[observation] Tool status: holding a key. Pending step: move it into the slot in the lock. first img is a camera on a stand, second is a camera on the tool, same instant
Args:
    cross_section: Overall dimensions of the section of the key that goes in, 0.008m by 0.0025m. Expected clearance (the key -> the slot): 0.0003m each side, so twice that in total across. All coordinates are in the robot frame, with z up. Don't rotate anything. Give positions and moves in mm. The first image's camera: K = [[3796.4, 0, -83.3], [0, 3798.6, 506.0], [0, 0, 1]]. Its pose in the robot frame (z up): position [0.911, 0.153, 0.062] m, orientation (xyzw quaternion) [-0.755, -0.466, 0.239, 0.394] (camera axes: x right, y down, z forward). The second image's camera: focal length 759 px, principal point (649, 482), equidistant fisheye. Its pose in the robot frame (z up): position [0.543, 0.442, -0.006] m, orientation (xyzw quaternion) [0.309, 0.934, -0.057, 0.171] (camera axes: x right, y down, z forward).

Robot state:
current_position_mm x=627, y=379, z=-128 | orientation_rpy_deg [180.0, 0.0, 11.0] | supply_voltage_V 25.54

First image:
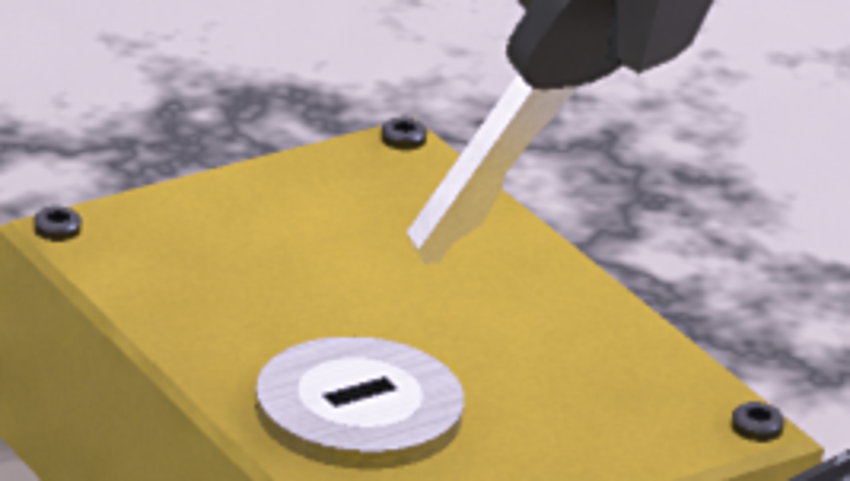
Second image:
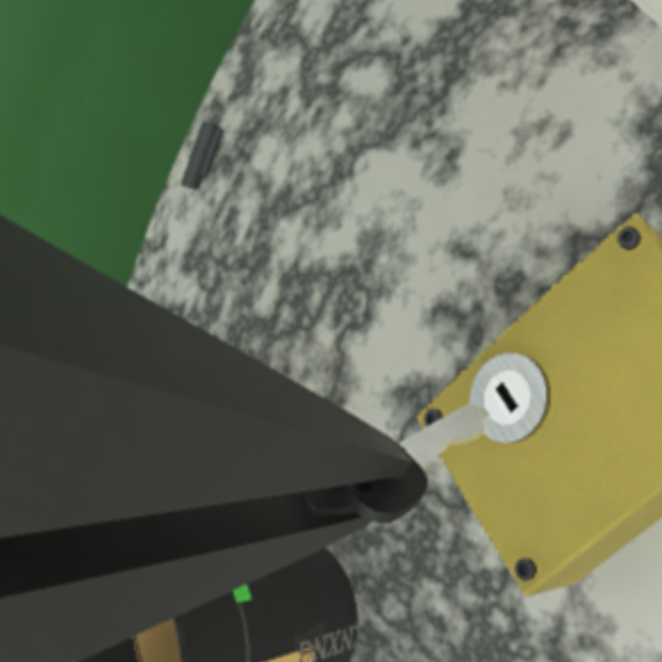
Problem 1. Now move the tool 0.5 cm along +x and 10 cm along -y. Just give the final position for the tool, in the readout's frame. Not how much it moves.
x=632, y=279, z=-128

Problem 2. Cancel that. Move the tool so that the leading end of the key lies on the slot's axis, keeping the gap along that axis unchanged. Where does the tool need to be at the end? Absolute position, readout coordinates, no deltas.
x=627, y=372, z=-128

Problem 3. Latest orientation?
[180.0, 0.0, 11.0]
